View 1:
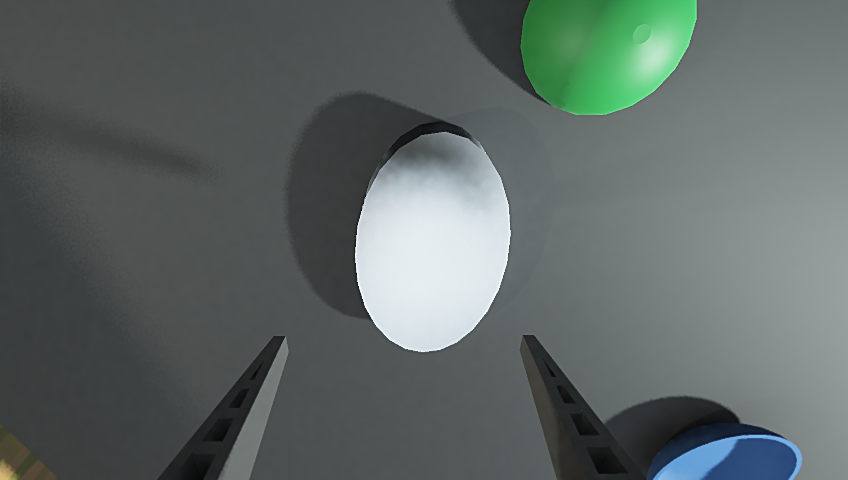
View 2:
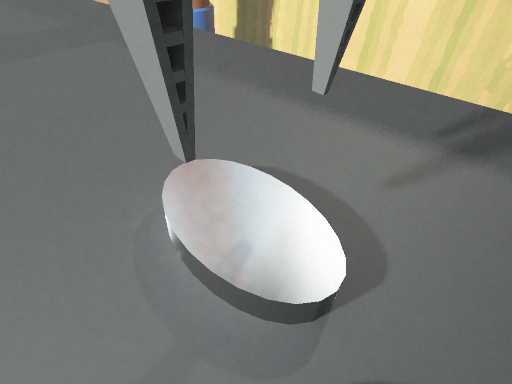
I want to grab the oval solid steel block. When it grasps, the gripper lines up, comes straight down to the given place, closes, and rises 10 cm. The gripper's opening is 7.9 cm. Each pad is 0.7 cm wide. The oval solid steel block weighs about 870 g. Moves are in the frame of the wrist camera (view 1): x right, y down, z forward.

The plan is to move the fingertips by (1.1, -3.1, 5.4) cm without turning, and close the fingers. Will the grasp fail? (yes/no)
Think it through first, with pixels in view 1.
Open fingertips: (350, 247) and (515, 248)
Their height above the table: 0.7 cm
Way in: clear.
The fingers overlap it by 1.2 cm from their tips.
Width at the pads: 6.8 cm
Once gripped, the pads press on it head-on.
Weight: about 870 g
Center of mass: (431, 249), 0.2 cm horizontally from the middle of where it's gripped
The pads can hold that.
Answer: no

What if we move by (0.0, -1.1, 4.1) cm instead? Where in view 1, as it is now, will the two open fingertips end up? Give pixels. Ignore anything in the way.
(319, 292) and (498, 292)

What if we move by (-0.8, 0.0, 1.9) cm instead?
(283, 330) and (487, 329)
